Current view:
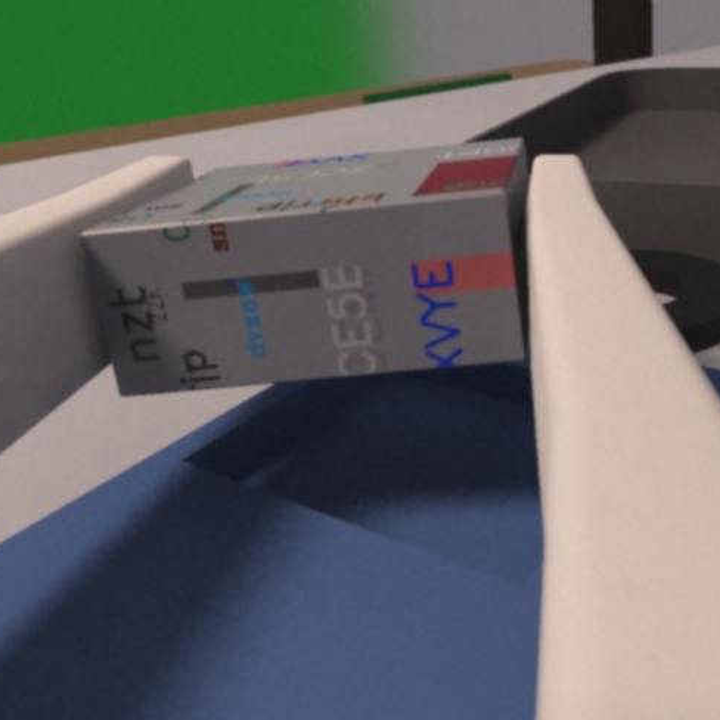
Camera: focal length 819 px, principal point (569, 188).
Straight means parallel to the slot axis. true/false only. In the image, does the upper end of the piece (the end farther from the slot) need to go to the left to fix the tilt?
false

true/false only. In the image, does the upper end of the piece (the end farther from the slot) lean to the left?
true

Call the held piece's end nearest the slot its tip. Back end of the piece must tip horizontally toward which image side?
Right

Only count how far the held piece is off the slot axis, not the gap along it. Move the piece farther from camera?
No

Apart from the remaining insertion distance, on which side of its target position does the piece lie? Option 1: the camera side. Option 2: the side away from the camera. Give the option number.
2

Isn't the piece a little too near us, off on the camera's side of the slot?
No

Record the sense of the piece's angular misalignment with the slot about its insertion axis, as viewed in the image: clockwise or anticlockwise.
anticlockwise

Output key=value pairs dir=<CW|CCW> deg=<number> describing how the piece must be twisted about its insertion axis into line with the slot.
dir=CW deg=28.0

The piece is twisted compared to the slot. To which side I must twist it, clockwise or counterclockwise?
Clockwise

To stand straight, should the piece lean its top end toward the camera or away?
toward

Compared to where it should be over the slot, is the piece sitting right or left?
left

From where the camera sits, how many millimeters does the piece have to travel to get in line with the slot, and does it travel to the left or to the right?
9.1 mm, to the right
